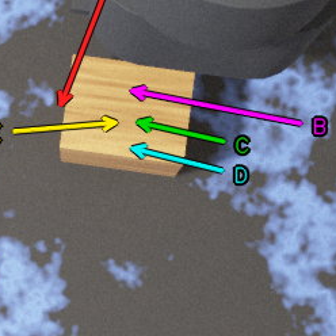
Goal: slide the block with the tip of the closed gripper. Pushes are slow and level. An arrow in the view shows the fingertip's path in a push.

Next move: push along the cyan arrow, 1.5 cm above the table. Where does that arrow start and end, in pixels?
From (221, 170) to (133, 148)

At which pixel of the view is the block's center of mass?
(125, 117)

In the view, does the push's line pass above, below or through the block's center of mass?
Below it

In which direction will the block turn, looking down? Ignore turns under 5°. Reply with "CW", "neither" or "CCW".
CW
